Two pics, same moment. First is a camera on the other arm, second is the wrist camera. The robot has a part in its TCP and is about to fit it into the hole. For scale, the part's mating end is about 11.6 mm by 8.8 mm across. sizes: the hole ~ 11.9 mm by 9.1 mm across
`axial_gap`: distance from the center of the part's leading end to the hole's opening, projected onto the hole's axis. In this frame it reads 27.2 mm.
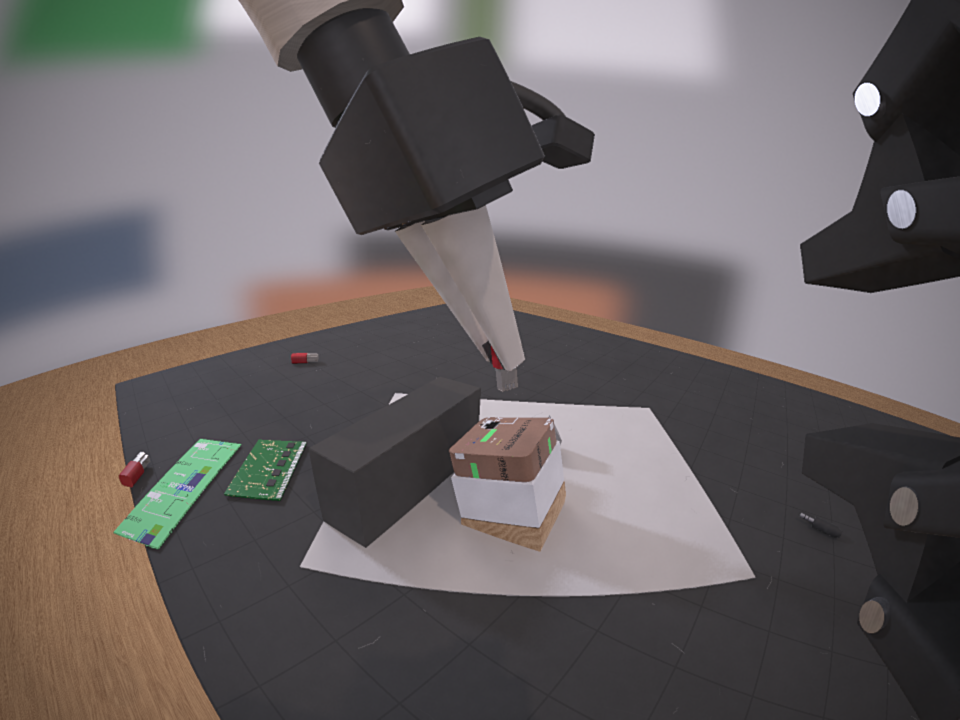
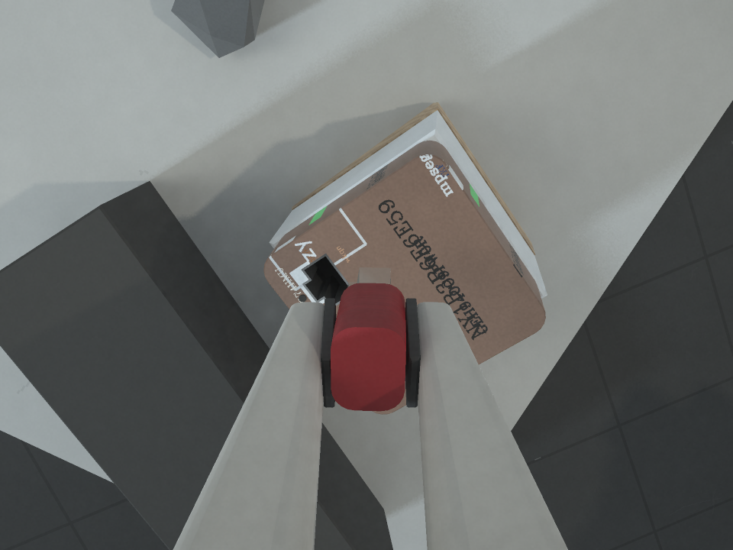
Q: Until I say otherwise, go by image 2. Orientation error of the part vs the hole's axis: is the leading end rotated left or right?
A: left

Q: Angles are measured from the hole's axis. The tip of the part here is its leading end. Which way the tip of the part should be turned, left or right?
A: It should be turned to the right.

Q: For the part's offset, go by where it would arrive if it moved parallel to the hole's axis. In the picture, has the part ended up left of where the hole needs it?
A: No

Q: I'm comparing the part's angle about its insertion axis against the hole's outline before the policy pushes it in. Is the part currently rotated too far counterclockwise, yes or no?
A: No.

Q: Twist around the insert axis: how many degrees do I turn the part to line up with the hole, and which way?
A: 36.0°, counterclockwise

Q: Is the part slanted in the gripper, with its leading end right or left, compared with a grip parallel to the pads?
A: right

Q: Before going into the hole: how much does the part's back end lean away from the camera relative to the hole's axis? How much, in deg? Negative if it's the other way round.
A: -4.1

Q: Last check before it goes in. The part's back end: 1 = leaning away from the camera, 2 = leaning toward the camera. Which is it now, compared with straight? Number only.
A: 2

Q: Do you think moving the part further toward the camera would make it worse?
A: Yes

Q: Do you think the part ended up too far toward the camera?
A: Yes

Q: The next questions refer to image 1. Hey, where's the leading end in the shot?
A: (507, 388)

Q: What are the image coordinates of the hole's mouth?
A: (492, 425)

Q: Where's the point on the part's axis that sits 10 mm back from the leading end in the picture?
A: (506, 373)

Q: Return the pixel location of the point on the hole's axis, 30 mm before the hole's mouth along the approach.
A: (484, 384)

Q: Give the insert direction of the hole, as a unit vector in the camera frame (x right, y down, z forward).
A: [0.18, 0.96, 0.23]

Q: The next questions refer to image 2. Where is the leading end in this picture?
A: (374, 293)

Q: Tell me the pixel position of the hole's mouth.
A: (328, 281)

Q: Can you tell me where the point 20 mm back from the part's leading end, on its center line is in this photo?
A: (371, 329)

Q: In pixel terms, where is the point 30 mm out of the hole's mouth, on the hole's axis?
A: (307, 333)

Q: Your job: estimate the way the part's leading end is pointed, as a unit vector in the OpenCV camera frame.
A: [0.04, -0.31, 0.95]

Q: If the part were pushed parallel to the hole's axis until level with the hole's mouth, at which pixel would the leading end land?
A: (385, 250)

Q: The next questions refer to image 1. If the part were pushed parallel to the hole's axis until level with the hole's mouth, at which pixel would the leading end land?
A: (514, 426)

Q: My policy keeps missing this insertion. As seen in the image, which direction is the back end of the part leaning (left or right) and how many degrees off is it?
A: Right, 4.5 degrees

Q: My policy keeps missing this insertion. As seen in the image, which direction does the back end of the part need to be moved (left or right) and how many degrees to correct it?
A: Left, 4.5 degrees
